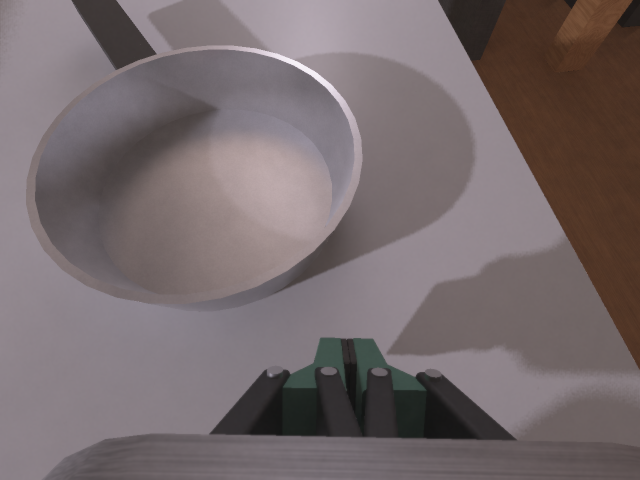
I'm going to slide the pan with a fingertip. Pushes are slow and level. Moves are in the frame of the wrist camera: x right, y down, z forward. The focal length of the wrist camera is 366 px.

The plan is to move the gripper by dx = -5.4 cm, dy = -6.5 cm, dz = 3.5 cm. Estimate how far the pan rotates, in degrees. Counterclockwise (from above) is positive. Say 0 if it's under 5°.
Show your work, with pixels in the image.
The push goes from (345, 366) to (223, 197).
In the image, it goes mostly up.
The center of mass is at (206, 171). Projected to the push's height, it's at (201, 158).
The push's line passes through the center of mass.
Pushing up, through the center of mass, slides it with almost no turn.
Answer: 0

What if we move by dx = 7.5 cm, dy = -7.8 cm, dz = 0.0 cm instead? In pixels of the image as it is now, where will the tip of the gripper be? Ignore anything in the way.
(551, 153)
